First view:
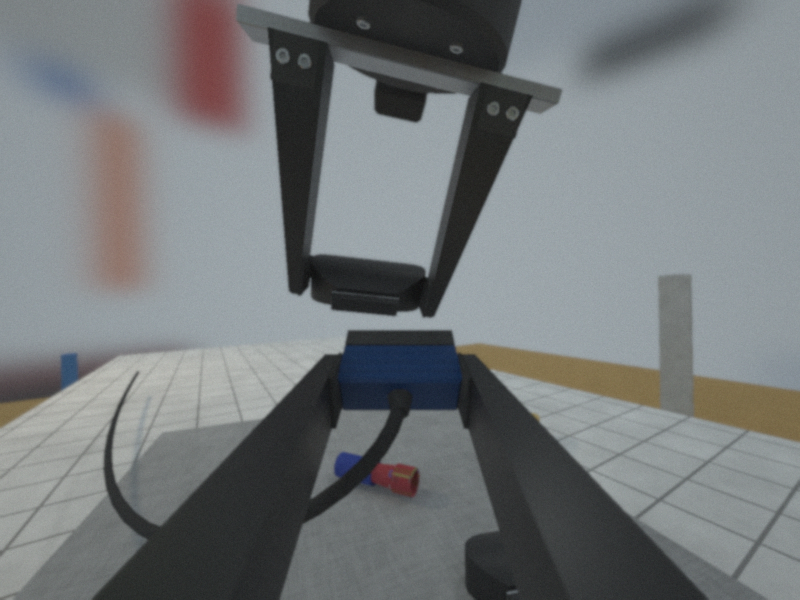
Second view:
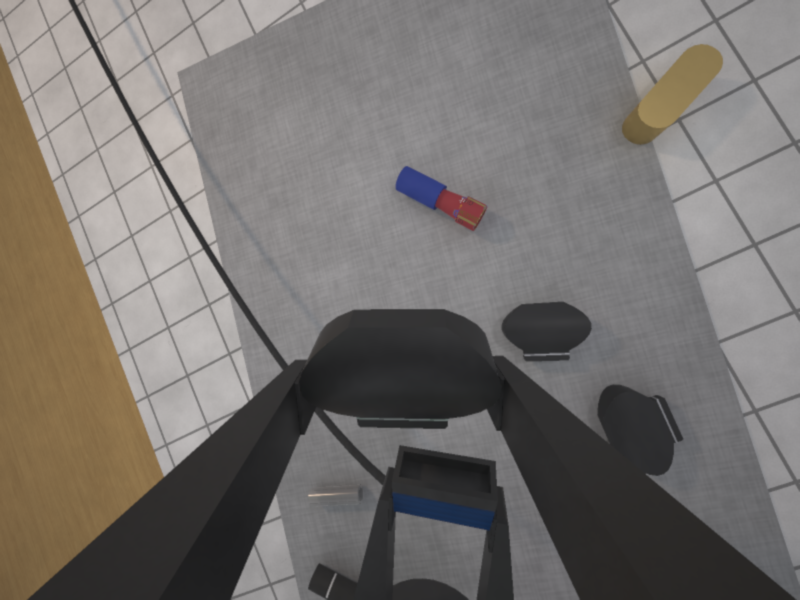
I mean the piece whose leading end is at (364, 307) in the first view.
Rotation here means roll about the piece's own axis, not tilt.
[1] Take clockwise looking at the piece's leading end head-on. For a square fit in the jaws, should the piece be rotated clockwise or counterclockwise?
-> clockwise
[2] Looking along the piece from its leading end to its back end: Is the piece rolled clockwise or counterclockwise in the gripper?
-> counterclockwise
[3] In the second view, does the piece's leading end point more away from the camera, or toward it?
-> away
